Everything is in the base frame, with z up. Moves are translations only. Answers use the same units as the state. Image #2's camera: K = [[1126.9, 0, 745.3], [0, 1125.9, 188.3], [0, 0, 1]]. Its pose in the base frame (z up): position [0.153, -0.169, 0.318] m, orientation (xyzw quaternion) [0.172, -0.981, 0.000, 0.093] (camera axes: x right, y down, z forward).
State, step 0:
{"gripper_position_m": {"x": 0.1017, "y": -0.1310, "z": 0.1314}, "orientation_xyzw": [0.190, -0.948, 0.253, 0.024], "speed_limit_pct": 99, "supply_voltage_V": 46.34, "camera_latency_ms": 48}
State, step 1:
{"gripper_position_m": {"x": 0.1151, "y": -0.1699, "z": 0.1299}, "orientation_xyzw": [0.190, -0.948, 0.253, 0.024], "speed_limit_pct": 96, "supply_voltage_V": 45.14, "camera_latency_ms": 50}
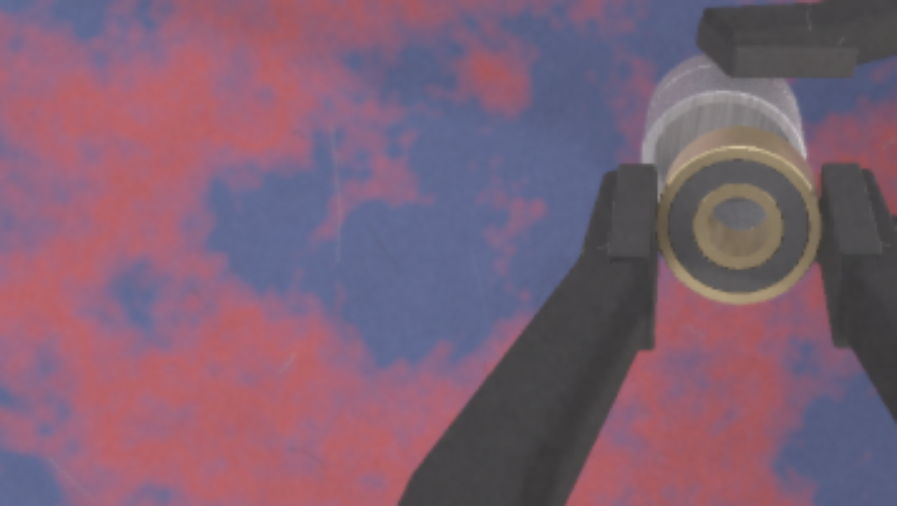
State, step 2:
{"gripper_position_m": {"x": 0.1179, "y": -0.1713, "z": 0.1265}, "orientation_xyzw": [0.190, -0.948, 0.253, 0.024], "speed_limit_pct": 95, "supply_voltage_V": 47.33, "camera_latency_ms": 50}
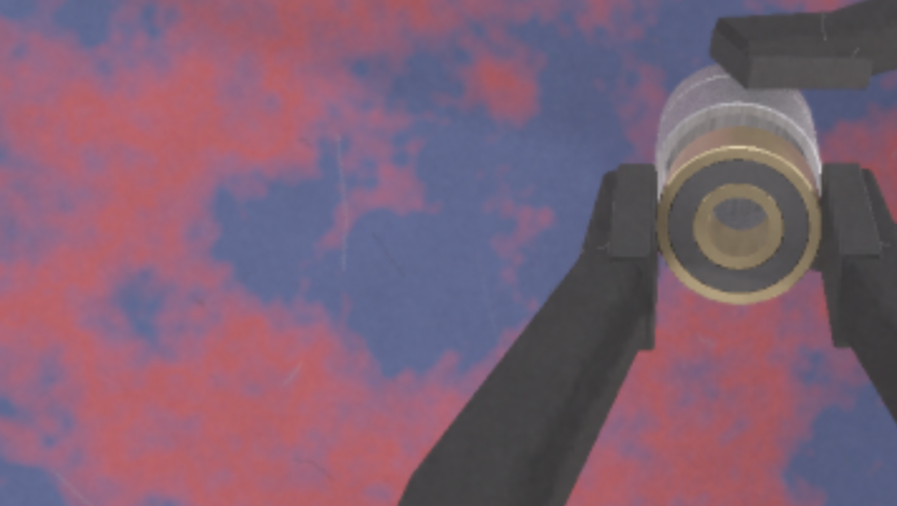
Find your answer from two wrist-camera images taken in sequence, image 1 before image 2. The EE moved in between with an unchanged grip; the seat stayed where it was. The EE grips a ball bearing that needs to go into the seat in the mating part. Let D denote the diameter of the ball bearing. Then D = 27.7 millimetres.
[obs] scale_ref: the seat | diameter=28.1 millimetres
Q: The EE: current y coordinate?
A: -0.1713 m

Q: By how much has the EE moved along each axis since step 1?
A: {"x": 0.0028, "y": -0.0014, "z": -0.0034}
